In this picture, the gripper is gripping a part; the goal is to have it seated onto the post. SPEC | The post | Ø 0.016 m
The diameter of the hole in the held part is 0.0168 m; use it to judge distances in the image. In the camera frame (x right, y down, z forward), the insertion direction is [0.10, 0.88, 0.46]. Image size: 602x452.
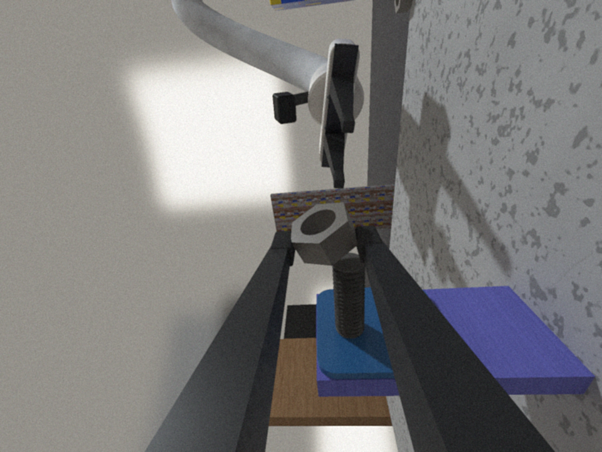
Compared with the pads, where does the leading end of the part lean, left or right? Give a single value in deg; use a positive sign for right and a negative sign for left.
20

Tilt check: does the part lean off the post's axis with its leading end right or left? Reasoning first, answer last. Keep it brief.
Leading end at [329, 243]
10 mm back along its center line: [321, 227]
If it were straight, that would be at [328, 224]
The difference has a component of 7.4 px left
At about 2.26 px/mm, that's 7.4 / 2.26 = 3.3 mm
Its tail end leans asin(3.3 / 10) = 19° that way, so its leading end points right
Answer: right

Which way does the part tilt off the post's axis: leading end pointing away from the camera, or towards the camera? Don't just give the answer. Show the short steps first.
Leading end at [329, 243]
10 mm back along its center line: [321, 227]
If it were straight, that would be at [328, 224]
The difference has a component of 1.6 px towards the camera
At about 1.06 px/mm, that's 1.6 / 1.06 = 1.5 mm
Its tail end leans asin(1.5 / 10) = 9° that way, so its leading end points away from the camera
Answer: away
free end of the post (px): [348, 260]
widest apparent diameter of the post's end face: 31 px
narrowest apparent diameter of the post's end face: 18 px
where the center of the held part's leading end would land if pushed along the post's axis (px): [330, 261]
